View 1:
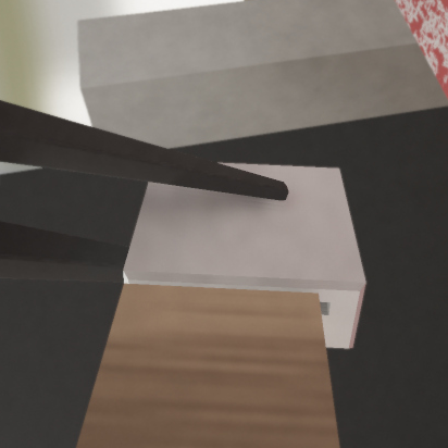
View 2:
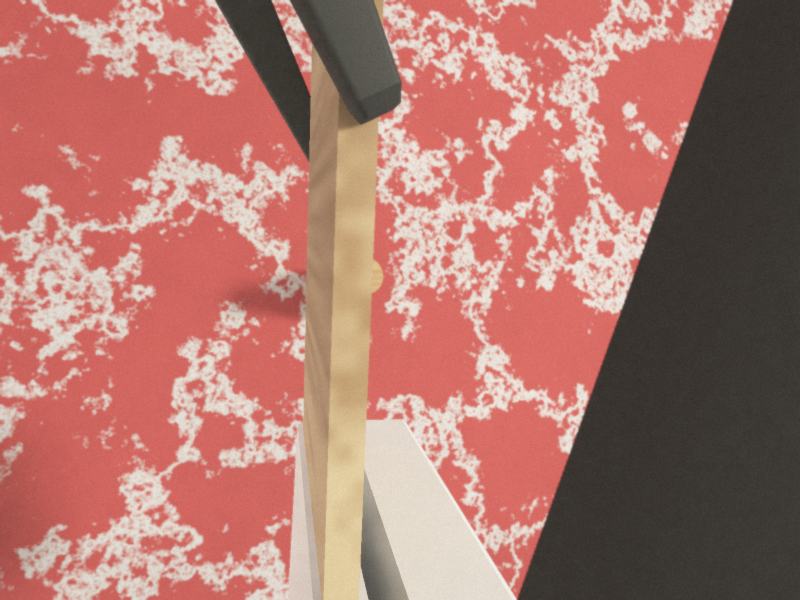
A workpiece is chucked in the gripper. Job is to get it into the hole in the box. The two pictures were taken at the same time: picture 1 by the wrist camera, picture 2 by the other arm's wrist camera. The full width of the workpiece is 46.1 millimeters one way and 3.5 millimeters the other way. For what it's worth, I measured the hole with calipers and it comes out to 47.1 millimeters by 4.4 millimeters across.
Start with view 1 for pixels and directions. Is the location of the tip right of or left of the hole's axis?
left
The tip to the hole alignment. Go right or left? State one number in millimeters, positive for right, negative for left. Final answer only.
3.4
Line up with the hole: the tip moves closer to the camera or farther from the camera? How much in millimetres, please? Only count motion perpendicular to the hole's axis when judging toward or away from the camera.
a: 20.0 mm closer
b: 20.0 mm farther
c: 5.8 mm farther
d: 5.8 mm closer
c
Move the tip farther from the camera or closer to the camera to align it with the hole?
farther
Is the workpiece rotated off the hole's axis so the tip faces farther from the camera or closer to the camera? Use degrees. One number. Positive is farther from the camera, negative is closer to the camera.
2
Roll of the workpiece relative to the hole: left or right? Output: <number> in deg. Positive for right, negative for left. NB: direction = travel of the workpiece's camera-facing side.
0
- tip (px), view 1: [221, 293]
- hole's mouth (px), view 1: [234, 304]
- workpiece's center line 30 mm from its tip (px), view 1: [212, 407]
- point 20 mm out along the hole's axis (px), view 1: [231, 375]
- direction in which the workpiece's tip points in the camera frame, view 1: [0.03, -0.46, 0.89]
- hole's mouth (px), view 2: [358, 493]
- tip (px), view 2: [322, 493]
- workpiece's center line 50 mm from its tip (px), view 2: [333, 130]
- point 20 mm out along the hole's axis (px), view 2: [367, 366]
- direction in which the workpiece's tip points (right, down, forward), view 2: [-0.05, 0.99, 0.14]
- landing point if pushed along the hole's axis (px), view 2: [321, 507]
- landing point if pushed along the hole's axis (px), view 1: [221, 286]
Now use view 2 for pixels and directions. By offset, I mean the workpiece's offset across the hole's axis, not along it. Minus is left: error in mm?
-5.3 mm
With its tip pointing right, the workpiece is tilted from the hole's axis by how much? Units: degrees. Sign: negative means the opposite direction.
2
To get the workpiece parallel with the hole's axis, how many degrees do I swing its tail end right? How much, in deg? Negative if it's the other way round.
2
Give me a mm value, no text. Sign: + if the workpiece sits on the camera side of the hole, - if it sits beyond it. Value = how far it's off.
4.2
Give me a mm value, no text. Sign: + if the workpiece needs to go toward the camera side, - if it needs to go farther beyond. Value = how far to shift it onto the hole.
-4.2
